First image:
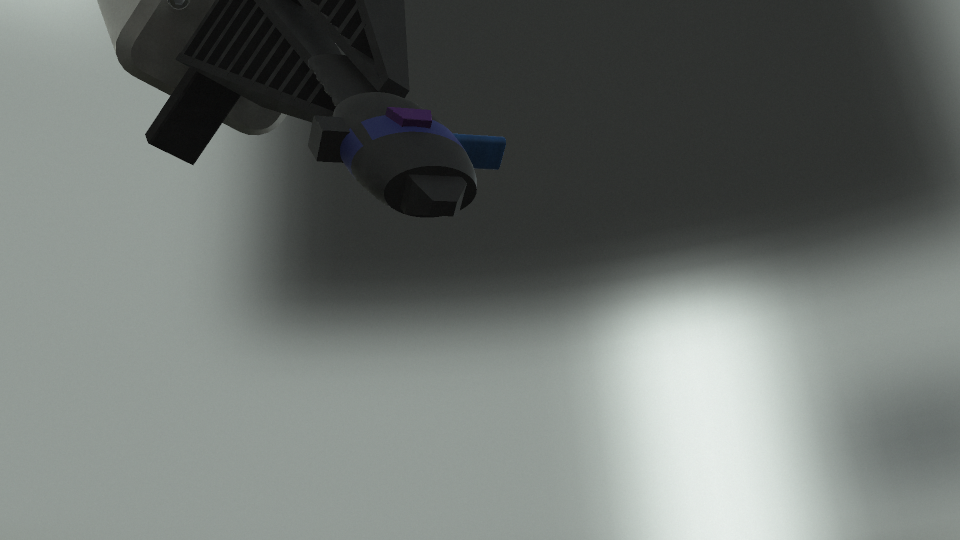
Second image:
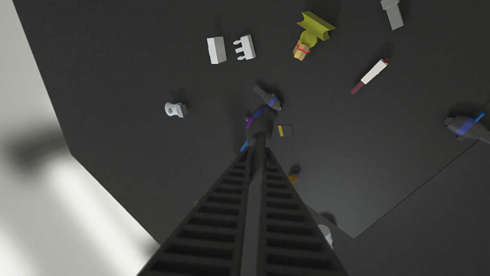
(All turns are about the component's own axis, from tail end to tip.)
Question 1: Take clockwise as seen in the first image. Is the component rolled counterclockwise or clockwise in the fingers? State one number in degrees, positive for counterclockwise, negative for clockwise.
25
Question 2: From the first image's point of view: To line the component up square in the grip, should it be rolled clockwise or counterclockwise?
Clockwise
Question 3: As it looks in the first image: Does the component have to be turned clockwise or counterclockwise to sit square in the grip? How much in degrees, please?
25 degrees clockwise
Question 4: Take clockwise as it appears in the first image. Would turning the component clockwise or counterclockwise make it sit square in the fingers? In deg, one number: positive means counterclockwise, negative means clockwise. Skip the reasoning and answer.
-25
